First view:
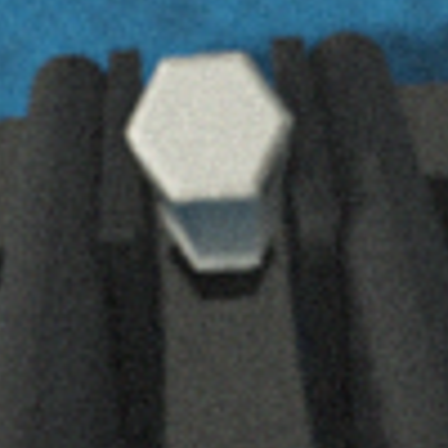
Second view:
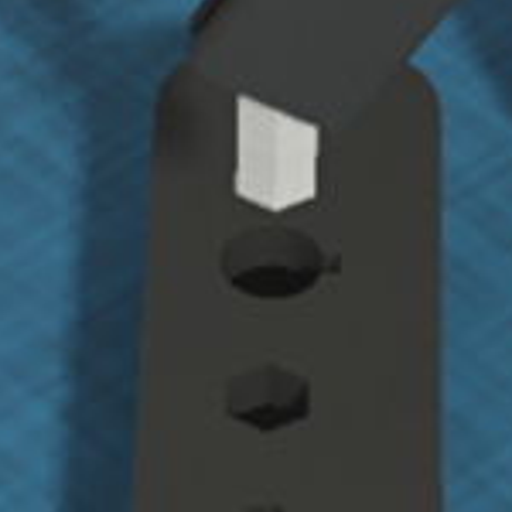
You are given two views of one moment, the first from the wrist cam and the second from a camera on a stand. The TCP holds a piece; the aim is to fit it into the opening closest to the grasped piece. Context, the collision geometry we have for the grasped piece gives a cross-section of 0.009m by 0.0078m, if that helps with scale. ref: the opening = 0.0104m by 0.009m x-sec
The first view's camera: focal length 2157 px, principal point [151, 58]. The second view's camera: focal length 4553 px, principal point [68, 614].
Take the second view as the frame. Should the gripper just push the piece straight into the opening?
Yes. It's lined up and straight, so push it straight in.
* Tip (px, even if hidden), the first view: [223, 217]
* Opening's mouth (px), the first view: [223, 250]
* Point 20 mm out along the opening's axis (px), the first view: [222, 230]
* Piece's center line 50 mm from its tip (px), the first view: [209, 126]
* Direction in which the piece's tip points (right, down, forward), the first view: [0.05, 0.17, 0.98]
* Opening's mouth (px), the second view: [267, 397]
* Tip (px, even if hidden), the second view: [275, 182]
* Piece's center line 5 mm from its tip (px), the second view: [276, 147]
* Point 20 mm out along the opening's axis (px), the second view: [271, 268]
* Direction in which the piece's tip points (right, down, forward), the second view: [0.01, 0.63, 0.77]
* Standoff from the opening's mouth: 32.5 mm
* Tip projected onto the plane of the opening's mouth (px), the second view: [269, 396]
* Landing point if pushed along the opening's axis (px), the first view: [226, 253]
